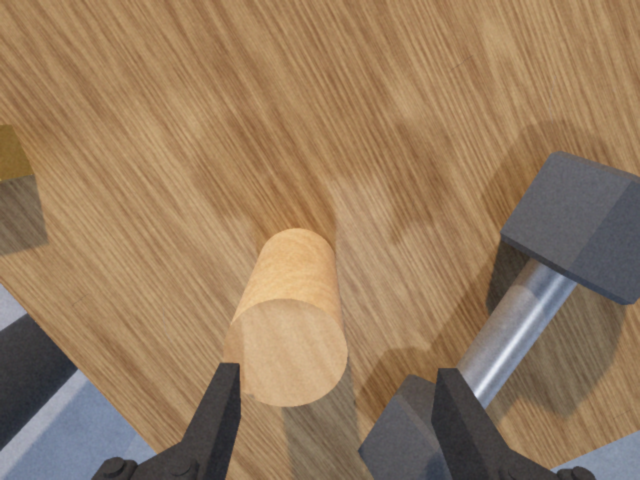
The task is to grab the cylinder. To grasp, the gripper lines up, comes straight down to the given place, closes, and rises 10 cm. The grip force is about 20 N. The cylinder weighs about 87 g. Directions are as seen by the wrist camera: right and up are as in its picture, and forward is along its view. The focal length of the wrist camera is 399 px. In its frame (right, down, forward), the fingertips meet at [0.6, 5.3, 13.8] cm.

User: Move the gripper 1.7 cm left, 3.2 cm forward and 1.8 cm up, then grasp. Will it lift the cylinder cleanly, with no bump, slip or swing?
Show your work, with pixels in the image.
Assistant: Open fingertips: [214, 319] and [371, 323]
Their height above the table: 6.5 cm
Way in: clear.
The fingers overlap it by 2.6 cm from their tips.
Width at the pads: 4.4 cm
Once gripped, the pads press on it head-on.
Weight: about 87 g
Center of mass: [292, 300], 0.0 cm horizontally from the middle of where it's gripped
The pads can hold that.
Answer: Yes
